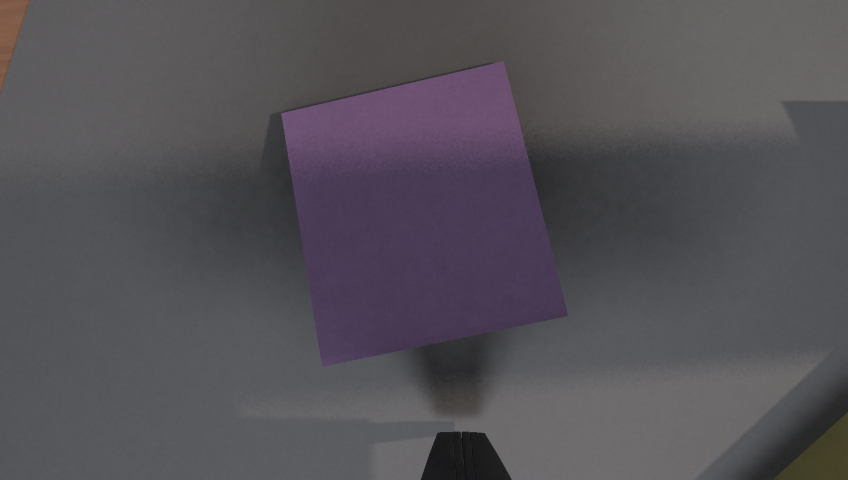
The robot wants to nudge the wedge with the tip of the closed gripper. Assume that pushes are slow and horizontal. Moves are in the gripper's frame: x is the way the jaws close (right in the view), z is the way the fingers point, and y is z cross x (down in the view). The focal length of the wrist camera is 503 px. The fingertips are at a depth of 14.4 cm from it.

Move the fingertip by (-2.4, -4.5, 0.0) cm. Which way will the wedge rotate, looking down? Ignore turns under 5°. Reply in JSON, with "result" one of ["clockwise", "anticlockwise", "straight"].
{"result": "clockwise"}
